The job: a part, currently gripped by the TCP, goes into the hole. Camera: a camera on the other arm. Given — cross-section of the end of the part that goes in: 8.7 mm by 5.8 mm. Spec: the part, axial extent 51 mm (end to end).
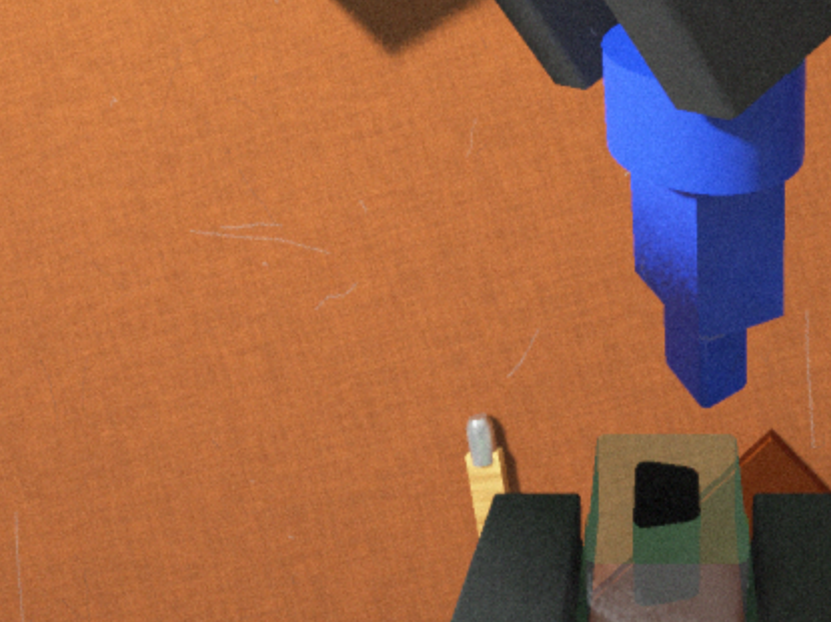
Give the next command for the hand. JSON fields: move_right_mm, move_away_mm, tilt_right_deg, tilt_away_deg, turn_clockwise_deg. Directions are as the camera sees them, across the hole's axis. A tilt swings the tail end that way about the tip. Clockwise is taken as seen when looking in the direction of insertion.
{"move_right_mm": -4.2, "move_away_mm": 0.2, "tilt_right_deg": 2, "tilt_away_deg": 2, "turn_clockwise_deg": 26}
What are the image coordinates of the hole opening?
[666, 492]
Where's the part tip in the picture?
[707, 376]
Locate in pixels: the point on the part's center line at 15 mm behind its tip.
[705, 246]
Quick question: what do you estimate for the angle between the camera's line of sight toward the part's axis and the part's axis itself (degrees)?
52
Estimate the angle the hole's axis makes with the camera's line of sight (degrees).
49
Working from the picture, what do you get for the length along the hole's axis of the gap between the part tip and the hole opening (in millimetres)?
14.3
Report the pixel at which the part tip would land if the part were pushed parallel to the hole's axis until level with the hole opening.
[706, 494]
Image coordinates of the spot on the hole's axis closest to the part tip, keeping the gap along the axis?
[666, 375]
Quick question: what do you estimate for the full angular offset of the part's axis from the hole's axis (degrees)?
3
